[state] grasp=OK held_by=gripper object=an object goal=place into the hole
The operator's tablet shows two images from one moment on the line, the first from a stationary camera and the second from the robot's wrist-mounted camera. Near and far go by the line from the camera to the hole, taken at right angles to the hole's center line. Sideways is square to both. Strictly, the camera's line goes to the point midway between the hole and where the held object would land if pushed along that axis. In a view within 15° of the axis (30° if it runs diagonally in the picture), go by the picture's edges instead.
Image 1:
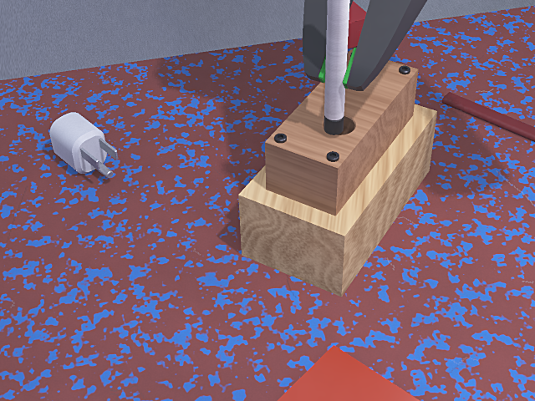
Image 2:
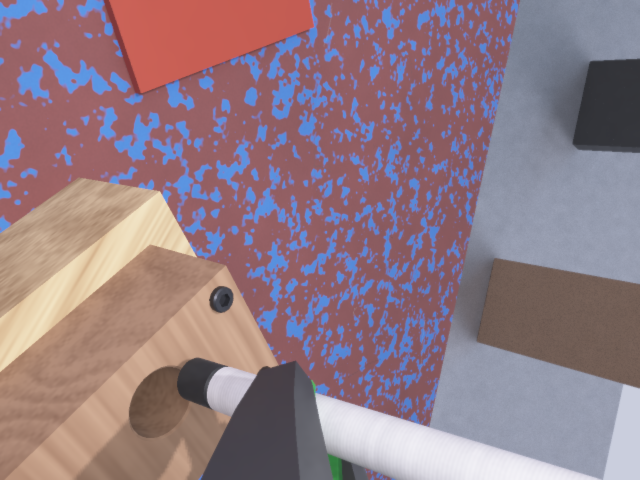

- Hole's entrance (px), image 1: (338, 124)
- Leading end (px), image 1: (333, 129)
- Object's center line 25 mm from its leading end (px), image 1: (335, 90)
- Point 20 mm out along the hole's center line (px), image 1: (340, 90)
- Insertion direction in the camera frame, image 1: [0.02, 0.74, 0.68]
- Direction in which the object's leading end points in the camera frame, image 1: [0.03, 0.67, 0.74]
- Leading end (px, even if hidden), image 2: (191, 377)
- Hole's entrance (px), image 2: (162, 403)
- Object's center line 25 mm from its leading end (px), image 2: (275, 406)
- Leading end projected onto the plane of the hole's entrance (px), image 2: (185, 374)
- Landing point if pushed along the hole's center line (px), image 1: (333, 133)
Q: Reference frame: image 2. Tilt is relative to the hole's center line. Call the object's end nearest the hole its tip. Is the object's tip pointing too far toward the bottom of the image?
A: Yes
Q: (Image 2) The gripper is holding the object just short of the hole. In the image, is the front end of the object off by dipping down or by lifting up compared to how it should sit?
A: down
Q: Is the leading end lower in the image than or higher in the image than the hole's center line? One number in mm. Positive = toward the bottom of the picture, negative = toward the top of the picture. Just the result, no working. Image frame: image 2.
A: -7
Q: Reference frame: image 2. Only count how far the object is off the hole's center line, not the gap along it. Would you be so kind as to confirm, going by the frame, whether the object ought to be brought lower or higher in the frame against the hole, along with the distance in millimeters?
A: Lower, 7 mm
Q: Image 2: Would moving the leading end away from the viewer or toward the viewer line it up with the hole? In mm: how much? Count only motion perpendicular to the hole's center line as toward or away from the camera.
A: 2 mm toward
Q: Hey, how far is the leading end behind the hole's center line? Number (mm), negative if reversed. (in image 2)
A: 2
